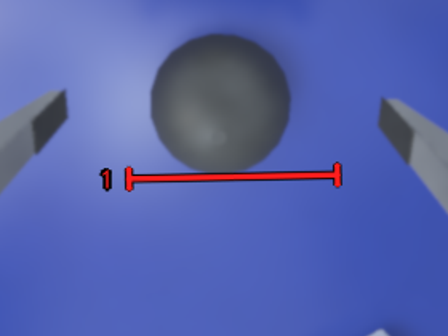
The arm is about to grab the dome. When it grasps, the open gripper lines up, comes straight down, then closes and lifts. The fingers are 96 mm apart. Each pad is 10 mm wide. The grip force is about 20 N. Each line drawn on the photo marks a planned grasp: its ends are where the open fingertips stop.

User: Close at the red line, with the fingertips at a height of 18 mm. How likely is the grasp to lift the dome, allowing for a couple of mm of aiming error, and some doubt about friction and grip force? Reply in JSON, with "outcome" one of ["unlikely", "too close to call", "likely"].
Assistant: {"outcome": "unlikely"}
